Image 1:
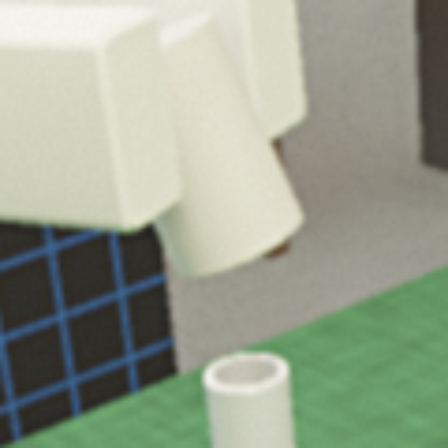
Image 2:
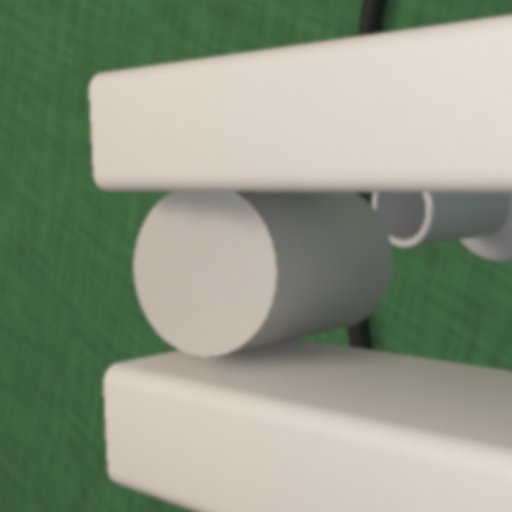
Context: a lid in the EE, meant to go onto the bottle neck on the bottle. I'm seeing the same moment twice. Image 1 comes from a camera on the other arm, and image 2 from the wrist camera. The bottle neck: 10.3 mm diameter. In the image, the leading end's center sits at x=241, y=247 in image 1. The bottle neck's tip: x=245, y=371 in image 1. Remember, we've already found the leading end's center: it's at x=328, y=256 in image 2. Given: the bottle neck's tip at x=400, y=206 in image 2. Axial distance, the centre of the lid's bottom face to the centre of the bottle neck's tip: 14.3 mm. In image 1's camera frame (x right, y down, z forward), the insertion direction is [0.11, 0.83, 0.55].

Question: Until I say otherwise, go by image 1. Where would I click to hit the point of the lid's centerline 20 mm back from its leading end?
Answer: x=170, y=94
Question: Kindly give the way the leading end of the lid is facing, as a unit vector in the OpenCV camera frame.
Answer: [0.43, 0.81, 0.39]
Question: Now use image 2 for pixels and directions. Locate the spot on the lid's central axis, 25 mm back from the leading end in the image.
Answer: x=208, y=268
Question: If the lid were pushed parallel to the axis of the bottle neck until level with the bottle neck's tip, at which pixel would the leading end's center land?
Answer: x=413, y=244
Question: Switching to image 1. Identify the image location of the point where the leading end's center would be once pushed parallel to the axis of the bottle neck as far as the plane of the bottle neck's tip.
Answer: x=252, y=354
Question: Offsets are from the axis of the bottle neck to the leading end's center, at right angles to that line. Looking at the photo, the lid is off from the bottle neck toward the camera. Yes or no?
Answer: No
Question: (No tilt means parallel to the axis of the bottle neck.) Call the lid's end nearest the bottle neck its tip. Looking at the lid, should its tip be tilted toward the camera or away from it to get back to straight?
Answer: away
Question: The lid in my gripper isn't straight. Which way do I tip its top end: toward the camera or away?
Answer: Toward the camera.
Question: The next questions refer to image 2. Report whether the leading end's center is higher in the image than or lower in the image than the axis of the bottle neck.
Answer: Lower
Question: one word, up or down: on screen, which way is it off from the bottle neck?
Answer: down
